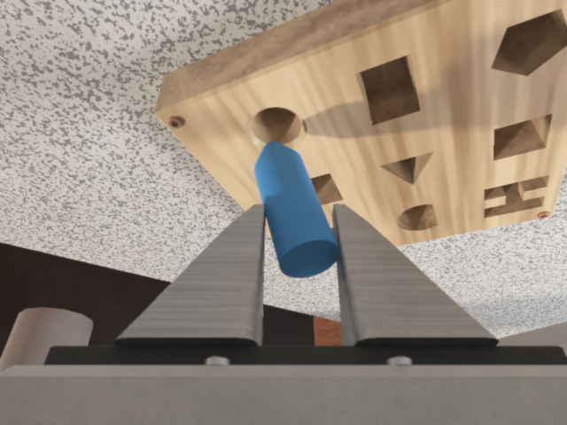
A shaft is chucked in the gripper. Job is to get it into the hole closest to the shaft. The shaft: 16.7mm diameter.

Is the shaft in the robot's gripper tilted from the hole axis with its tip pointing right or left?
Left
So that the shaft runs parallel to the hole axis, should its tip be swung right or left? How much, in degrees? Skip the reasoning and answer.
Right, 13°
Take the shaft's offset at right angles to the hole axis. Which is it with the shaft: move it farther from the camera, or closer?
Move it farther from the camera, 0.8 mm.
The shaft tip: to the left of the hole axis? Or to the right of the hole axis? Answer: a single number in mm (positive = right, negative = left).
-1.3
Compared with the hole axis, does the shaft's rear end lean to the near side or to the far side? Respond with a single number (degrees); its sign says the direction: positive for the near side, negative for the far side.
9
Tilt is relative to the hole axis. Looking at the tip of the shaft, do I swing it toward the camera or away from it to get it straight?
Toward
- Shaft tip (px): (272, 149)
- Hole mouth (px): (276, 130)
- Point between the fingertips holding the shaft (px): (299, 209)
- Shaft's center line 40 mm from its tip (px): (301, 236)
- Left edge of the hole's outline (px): (251, 130)
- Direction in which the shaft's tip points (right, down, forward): [-0.23, -0.72, 0.66]
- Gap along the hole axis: 10.3 mm
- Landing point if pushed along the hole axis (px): (272, 129)
